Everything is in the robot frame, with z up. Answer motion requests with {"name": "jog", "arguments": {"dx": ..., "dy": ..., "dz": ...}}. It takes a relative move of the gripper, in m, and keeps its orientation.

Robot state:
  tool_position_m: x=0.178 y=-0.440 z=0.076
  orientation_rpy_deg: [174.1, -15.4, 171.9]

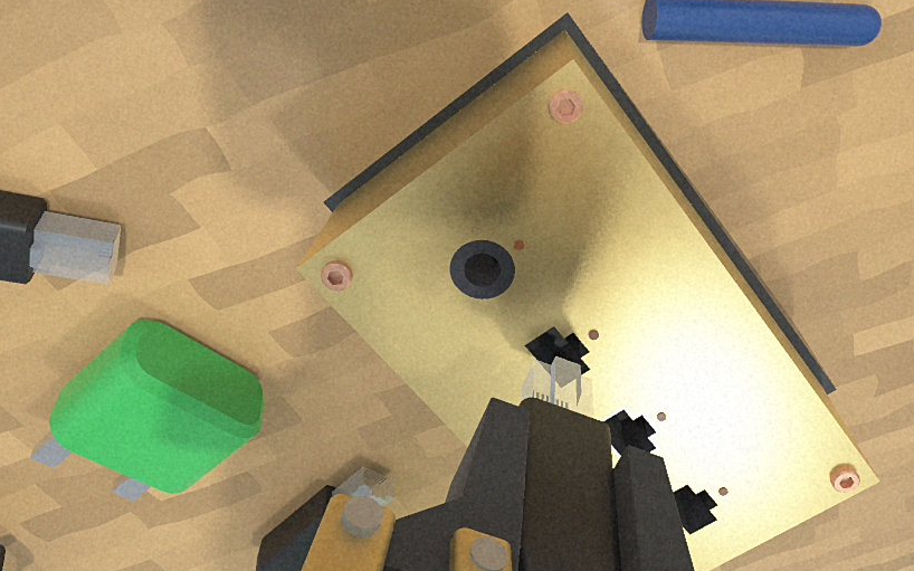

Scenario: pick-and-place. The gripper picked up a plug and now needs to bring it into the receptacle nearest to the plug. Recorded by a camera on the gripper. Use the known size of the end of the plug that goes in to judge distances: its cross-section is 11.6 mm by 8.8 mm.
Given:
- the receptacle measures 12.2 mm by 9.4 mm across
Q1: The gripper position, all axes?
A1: x=0.178 y=-0.440 z=0.076
